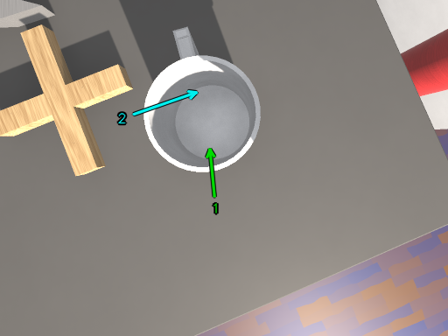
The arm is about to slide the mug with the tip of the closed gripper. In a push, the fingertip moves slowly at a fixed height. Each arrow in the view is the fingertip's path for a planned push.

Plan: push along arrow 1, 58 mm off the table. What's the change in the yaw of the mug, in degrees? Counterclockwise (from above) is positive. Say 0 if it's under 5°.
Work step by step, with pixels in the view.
The push goes from [214, 196] to [210, 149].
In the view, it goes mostly up.
The center of mass is at [207, 113].
The push's line passes through the center of mass.
Pushing up, through the center of mass, slides it with almost no turn.
Answer: 0
